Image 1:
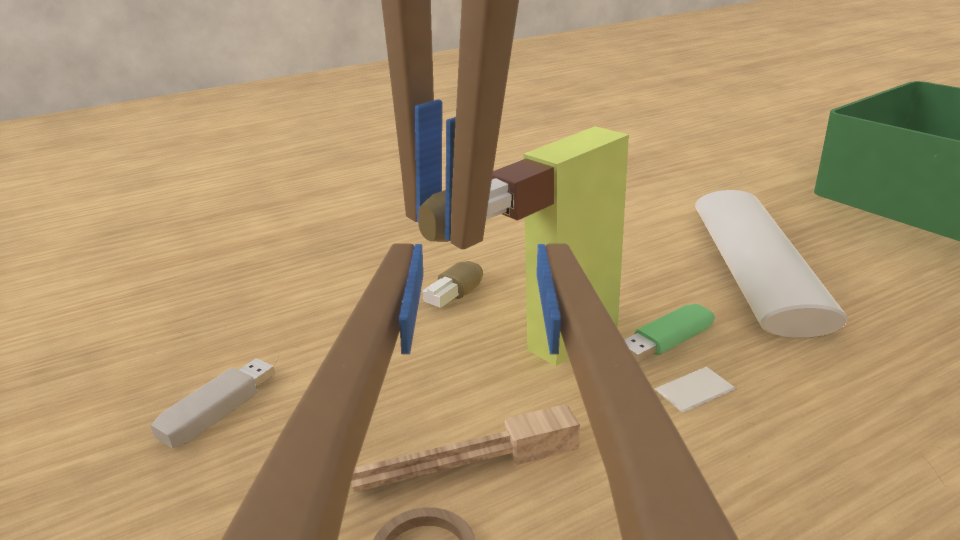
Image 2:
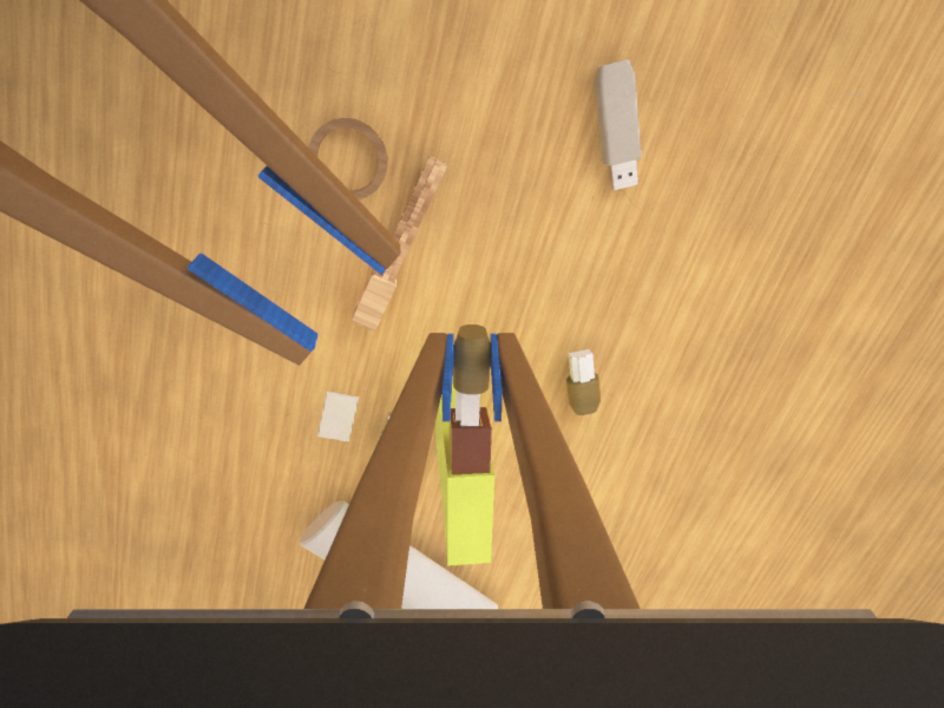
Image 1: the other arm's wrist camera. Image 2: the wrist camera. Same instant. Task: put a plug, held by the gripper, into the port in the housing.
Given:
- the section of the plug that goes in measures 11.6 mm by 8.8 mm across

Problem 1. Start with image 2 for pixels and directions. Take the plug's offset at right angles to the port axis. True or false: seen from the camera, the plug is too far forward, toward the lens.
True
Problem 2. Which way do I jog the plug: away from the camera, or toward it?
away
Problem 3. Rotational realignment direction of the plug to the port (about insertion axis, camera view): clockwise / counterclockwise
counterclockwise
